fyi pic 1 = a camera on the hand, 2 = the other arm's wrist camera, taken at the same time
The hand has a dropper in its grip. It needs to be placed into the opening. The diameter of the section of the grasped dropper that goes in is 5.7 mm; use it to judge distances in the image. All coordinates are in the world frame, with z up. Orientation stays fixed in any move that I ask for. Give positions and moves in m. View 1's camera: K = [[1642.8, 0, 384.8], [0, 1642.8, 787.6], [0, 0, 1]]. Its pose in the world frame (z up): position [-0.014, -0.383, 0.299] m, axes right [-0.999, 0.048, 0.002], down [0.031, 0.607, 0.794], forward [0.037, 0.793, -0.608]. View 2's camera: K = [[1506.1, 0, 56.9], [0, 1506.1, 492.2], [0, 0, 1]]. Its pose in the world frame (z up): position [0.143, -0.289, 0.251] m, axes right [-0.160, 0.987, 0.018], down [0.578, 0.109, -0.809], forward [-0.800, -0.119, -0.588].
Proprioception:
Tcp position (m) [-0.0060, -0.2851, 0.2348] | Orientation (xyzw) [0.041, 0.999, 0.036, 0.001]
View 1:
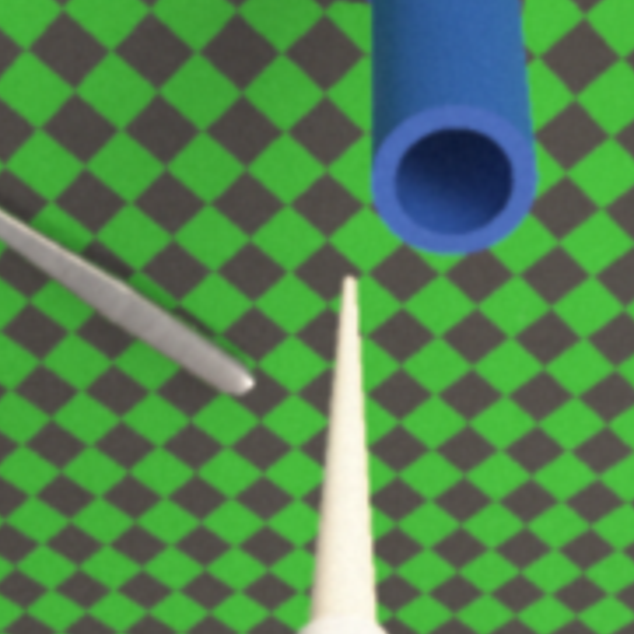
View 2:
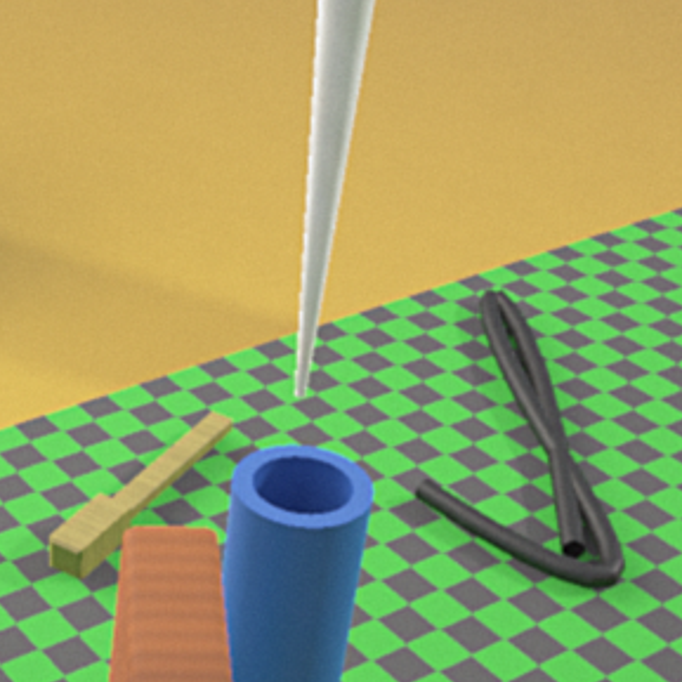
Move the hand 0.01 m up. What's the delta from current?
[0.0000, 0.0000, 0.0100]
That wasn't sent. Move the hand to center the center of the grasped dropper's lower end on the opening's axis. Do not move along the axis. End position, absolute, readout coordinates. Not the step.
[-0.0170, -0.2829, 0.2348]
